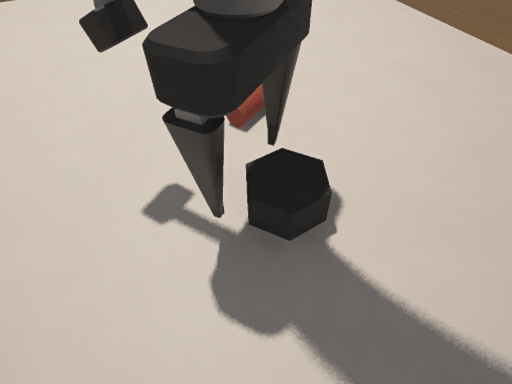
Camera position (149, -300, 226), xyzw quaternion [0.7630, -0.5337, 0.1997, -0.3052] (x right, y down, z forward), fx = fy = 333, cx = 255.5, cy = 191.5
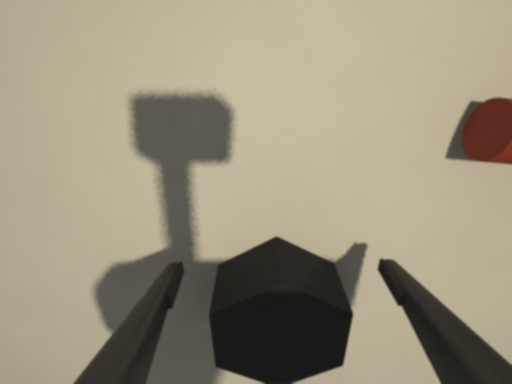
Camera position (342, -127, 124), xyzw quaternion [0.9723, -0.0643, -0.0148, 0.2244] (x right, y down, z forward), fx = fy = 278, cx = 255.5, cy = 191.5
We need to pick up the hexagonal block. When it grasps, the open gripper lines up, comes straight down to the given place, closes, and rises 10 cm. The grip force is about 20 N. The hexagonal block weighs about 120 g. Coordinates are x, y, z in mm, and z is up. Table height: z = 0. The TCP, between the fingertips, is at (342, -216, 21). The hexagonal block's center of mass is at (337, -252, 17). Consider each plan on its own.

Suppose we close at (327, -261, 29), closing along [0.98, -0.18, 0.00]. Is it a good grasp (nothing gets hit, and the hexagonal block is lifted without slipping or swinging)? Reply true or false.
true

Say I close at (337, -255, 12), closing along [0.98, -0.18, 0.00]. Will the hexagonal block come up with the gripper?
Yes.

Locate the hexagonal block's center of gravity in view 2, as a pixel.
(277, 312)

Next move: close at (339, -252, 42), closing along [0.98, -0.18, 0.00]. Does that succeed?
No

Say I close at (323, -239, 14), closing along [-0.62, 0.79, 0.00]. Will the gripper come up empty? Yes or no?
Yes

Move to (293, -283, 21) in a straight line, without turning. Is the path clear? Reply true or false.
false

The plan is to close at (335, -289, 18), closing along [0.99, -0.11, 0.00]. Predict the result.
A finger catches its edge, and pushes it aside.

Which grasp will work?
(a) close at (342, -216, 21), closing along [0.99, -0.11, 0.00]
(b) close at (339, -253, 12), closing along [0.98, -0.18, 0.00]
(b)

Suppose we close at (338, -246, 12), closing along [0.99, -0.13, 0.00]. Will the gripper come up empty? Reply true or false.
false

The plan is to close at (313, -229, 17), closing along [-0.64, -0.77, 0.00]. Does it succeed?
No
